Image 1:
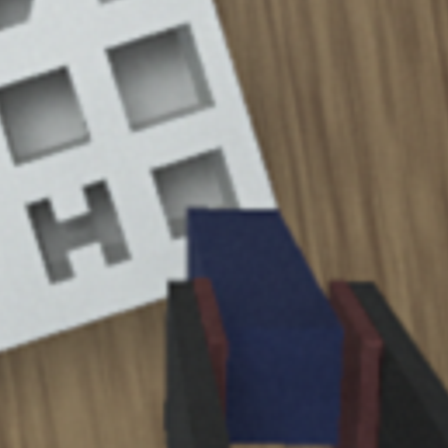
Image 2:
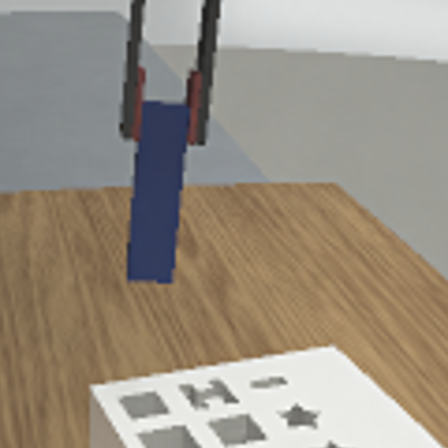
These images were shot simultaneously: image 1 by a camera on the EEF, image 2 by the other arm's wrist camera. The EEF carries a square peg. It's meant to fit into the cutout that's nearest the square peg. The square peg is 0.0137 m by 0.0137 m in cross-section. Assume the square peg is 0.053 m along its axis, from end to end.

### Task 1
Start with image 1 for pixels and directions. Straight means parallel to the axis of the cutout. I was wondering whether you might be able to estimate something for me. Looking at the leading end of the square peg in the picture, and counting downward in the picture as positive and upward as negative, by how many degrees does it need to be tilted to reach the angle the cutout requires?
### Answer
+8°

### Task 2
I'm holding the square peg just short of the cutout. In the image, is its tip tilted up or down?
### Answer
Up

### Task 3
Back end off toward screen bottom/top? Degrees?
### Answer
Toward screen bottom, 8°

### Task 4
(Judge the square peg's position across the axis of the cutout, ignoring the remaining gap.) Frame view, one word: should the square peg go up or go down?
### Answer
up

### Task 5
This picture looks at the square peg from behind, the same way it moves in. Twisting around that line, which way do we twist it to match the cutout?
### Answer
Counterclockwise.

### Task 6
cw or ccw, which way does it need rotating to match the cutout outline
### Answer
ccw

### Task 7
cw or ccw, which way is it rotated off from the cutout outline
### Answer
cw

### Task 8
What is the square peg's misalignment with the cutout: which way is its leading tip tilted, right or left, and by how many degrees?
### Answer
Right, 3 degrees
